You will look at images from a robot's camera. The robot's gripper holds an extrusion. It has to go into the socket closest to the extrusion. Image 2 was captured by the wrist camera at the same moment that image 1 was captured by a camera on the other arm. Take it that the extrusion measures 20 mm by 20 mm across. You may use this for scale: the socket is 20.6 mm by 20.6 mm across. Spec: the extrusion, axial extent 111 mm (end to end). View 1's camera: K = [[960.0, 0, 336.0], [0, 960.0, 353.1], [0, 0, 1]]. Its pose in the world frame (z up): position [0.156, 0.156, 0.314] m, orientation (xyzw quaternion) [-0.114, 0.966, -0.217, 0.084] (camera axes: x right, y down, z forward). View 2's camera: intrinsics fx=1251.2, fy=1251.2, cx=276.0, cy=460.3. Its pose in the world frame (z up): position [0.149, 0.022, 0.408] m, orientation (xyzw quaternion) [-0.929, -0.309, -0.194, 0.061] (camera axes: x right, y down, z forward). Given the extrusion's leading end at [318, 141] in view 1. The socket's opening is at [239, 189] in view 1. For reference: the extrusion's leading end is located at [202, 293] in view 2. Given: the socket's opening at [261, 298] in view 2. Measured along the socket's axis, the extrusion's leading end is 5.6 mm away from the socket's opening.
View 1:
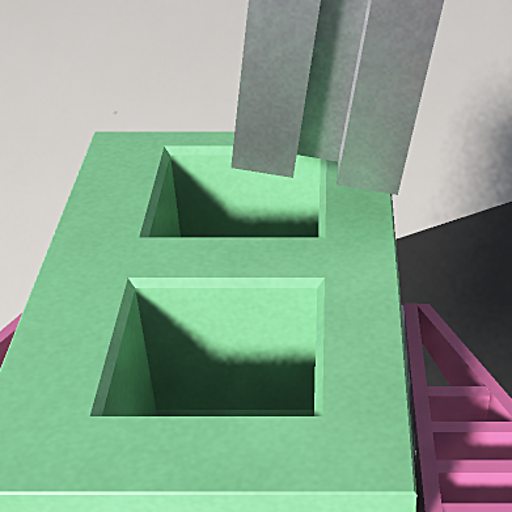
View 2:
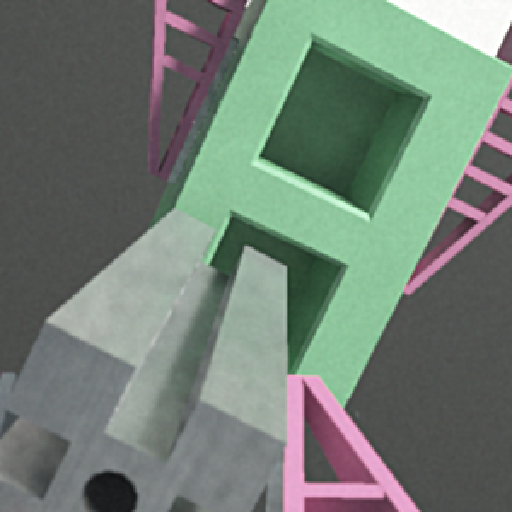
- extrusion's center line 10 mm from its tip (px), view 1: [331, 66]
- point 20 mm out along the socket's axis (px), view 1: [227, 37]
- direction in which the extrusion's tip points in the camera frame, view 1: [-0.16, 0.75, 0.64]
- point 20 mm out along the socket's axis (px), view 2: [278, 325]
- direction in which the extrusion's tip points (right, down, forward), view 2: [0.01, -0.27, 0.96]
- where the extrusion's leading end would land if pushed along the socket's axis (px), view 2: [199, 286]
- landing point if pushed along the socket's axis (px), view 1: [319, 179]
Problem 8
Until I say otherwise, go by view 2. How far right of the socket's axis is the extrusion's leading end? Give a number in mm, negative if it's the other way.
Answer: -10
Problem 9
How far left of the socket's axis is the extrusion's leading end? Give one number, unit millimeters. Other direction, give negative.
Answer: 10
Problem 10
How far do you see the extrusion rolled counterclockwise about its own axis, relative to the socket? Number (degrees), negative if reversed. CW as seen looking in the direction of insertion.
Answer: -2.0
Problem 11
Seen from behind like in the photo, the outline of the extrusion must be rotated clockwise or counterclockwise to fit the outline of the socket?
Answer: counterclockwise
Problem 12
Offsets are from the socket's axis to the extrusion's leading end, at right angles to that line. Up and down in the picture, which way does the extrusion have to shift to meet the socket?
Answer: Down
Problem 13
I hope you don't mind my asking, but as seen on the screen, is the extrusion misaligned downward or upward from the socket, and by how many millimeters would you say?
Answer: Upward, 2 mm
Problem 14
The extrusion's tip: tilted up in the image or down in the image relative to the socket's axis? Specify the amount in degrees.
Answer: 3.9° down
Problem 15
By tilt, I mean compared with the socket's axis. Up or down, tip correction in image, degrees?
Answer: Up 3.9°
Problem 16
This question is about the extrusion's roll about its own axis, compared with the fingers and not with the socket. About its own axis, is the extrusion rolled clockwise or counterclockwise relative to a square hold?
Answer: clockwise
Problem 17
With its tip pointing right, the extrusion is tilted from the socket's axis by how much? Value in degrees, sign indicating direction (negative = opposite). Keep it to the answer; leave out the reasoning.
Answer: 8.5
